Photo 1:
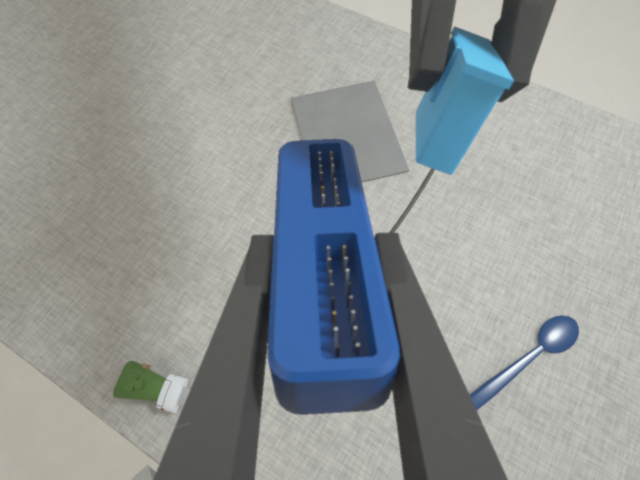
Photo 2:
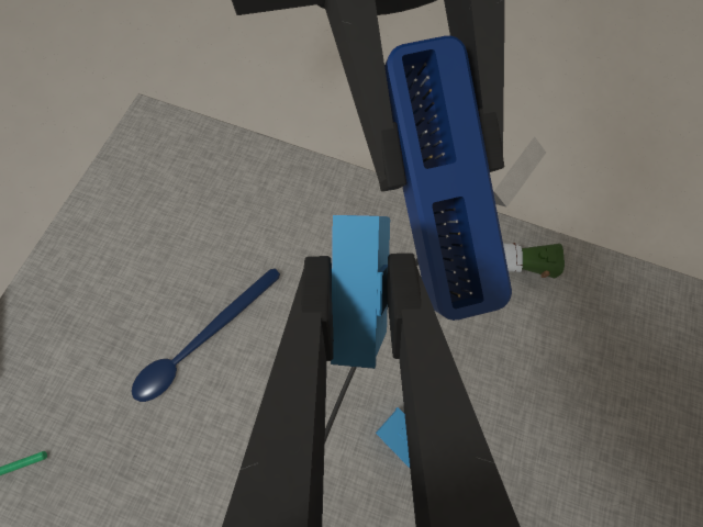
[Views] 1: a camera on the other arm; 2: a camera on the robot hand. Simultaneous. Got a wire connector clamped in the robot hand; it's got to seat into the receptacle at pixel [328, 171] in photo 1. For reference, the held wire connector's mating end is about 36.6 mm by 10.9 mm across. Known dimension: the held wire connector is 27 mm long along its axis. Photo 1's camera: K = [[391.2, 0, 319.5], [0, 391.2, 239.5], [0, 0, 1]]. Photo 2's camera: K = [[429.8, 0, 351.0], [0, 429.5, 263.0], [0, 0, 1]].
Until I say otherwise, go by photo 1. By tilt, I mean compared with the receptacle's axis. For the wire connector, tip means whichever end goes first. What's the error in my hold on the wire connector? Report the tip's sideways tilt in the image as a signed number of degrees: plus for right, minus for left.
-17°
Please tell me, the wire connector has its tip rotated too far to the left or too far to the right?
Too far to the left.
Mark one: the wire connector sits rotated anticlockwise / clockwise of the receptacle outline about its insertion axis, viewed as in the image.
clockwise
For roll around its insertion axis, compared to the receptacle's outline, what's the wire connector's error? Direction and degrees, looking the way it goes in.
Clockwise 14°
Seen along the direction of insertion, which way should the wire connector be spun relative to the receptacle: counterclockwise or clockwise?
It should be spun counterclockwise.
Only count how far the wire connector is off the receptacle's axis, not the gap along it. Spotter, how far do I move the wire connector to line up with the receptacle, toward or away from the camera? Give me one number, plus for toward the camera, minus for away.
+6 mm
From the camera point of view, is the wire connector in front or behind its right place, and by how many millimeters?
Behind, 6 mm
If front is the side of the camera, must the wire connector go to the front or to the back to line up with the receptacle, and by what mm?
To the front, 6 mm.
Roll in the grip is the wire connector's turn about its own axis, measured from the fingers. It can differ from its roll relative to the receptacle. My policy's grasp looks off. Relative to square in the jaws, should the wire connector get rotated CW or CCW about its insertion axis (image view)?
CCW
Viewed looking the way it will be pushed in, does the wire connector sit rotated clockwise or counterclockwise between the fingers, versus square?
clockwise
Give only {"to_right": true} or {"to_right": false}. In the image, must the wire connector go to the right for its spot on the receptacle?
{"to_right": false}
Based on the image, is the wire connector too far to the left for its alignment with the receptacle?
No
